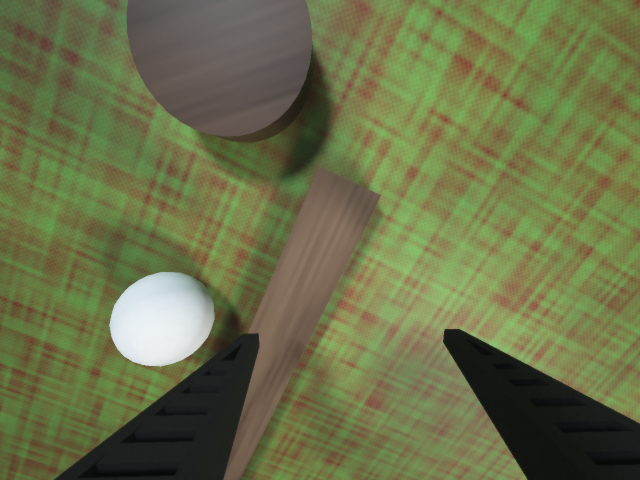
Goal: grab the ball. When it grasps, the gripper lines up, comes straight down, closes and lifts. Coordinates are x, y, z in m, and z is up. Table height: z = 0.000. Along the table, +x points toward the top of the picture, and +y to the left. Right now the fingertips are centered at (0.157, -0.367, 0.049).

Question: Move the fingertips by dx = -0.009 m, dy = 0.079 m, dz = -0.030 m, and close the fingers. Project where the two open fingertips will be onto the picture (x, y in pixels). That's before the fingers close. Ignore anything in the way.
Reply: (94, 316) and (231, 313)

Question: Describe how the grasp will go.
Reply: It's held firmly, and lifts cleanly.

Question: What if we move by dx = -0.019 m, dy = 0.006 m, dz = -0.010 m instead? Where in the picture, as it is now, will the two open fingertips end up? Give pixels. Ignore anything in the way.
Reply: (252, 367) and (410, 364)

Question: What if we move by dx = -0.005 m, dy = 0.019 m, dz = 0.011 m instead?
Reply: (185, 378) and (392, 373)
